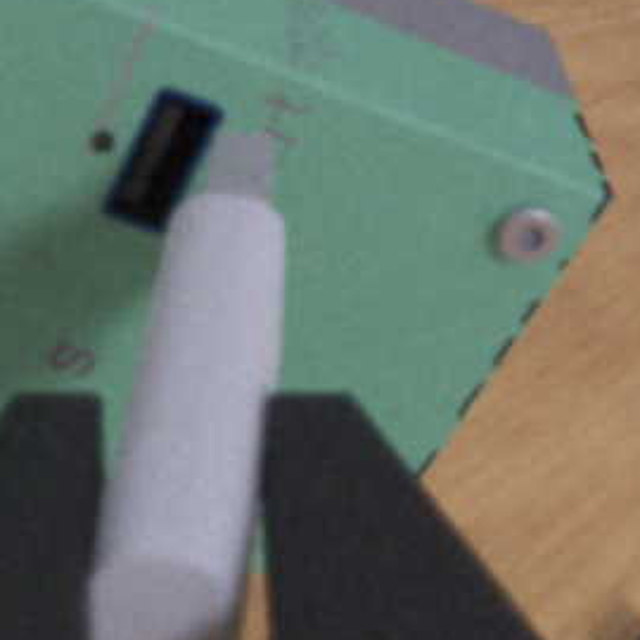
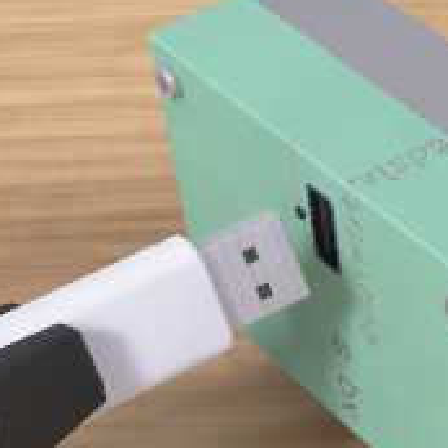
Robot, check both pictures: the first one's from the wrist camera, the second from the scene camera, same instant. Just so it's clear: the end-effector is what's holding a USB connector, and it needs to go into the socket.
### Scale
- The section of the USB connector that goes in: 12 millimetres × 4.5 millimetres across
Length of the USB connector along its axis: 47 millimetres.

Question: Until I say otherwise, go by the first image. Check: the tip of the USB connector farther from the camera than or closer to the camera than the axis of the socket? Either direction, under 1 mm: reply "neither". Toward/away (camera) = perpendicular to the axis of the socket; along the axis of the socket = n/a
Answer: closer

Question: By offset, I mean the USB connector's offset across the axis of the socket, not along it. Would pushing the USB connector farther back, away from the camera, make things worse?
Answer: No

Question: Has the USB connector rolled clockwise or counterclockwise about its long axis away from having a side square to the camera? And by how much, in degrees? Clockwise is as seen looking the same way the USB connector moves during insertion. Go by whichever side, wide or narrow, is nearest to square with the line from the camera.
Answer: counterclockwise, 7°

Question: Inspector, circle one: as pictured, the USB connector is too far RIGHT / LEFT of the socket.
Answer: Right

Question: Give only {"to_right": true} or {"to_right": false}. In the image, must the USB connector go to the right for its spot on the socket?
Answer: {"to_right": false}

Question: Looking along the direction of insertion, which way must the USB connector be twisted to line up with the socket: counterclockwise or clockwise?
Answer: clockwise

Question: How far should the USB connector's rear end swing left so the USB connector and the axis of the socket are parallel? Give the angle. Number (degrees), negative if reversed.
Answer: -7

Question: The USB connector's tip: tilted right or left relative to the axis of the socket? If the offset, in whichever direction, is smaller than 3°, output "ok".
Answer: right
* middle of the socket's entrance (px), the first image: (161, 162)
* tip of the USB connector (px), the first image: (243, 198)
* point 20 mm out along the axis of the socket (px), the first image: (158, 304)
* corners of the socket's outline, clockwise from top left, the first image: (164, 91), (218, 112), (159, 229), (107, 210)
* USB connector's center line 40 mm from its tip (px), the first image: (177, 563)
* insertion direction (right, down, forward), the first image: [0.00, -0.57, 0.82]
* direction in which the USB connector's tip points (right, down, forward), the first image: [0.12, -0.56, 0.82]
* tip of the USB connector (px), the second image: (289, 251)
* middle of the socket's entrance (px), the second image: (323, 229)
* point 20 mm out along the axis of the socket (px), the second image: (199, 296)
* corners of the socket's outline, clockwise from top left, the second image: (308, 186), (330, 203), (338, 271), (318, 255)
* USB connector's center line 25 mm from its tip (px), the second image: (114, 335)
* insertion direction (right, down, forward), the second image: [0.73, -0.45, 0.51]
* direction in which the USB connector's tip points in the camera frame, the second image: [0.80, -0.42, 0.42]
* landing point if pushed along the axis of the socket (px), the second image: (343, 223)
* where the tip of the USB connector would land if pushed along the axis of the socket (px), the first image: (239, 141)

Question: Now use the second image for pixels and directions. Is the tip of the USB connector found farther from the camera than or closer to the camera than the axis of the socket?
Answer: closer

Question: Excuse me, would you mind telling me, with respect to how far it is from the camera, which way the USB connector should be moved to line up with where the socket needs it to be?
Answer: Farther from the camera
